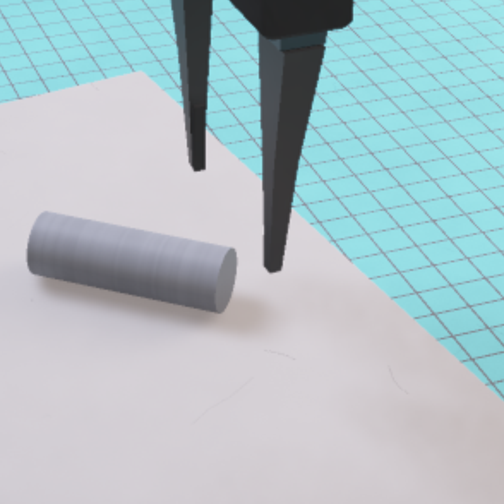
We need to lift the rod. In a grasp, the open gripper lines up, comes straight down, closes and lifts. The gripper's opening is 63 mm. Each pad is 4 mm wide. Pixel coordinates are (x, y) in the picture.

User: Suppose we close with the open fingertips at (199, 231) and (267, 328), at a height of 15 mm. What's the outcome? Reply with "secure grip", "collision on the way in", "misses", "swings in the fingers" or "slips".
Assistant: slips
